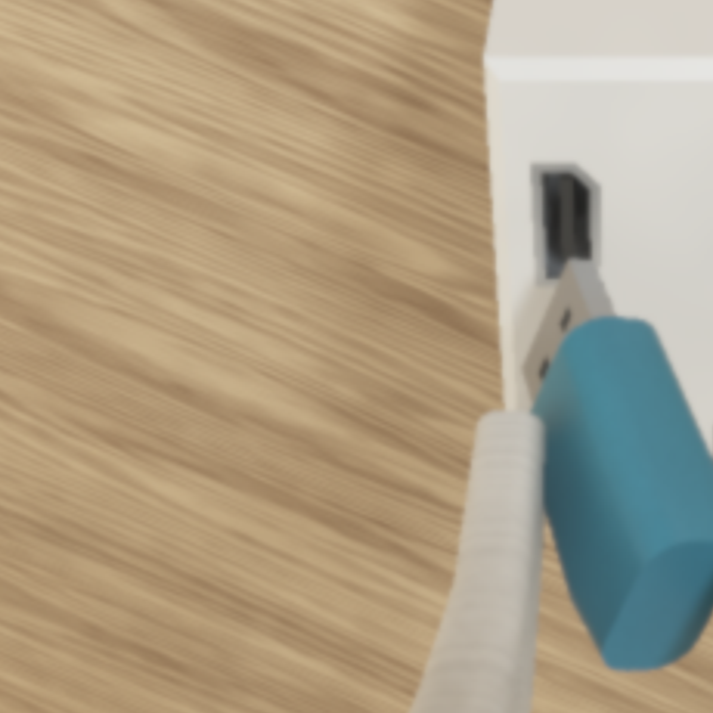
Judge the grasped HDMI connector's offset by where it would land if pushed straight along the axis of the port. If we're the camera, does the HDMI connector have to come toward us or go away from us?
toward us
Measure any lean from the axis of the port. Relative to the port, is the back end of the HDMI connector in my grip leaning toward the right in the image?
Yes
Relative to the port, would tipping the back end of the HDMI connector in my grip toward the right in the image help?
No
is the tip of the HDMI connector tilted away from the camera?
yes
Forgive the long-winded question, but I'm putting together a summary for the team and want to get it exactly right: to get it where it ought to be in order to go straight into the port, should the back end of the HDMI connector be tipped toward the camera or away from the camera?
Away
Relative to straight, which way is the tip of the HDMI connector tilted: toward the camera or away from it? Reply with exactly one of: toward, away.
away
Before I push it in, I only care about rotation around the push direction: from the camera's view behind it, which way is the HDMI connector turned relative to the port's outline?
Clockwise
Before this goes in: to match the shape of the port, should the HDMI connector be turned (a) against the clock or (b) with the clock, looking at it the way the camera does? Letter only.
a
